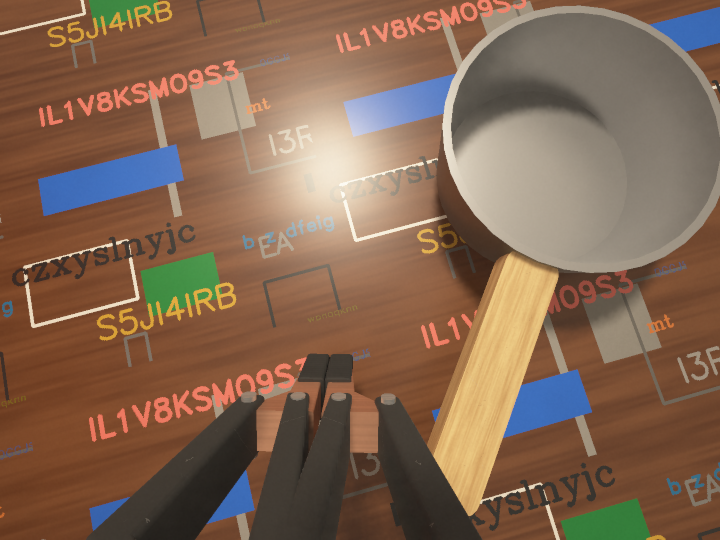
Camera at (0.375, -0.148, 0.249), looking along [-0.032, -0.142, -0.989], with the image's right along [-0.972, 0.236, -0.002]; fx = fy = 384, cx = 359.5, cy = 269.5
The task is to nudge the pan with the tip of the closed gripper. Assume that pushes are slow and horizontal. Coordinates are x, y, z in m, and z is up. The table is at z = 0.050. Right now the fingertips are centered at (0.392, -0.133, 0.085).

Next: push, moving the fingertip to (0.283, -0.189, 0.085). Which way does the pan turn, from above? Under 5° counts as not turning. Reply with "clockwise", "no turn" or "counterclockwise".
no turn
